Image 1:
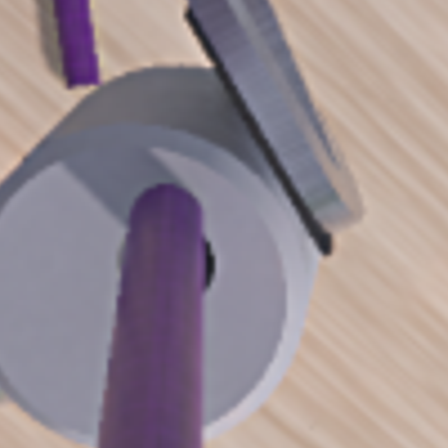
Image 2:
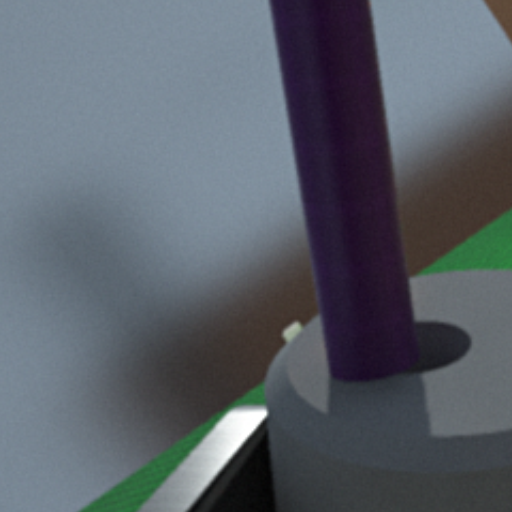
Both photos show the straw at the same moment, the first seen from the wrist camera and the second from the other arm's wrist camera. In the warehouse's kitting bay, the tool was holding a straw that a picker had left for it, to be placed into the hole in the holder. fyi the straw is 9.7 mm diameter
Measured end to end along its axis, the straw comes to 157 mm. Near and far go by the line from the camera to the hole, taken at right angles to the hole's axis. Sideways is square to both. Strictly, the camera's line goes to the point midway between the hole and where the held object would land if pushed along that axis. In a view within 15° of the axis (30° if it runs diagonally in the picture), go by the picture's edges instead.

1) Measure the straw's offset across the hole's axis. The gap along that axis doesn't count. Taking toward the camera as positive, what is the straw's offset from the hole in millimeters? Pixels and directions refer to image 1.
5.5 mm
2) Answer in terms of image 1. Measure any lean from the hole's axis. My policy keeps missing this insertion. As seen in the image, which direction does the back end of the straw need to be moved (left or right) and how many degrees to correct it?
Left, 6.3 degrees
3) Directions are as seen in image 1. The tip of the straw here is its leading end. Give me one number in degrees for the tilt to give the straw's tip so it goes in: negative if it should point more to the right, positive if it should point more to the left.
-6.3°
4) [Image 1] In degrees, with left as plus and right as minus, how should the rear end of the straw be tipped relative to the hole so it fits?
+6.3°
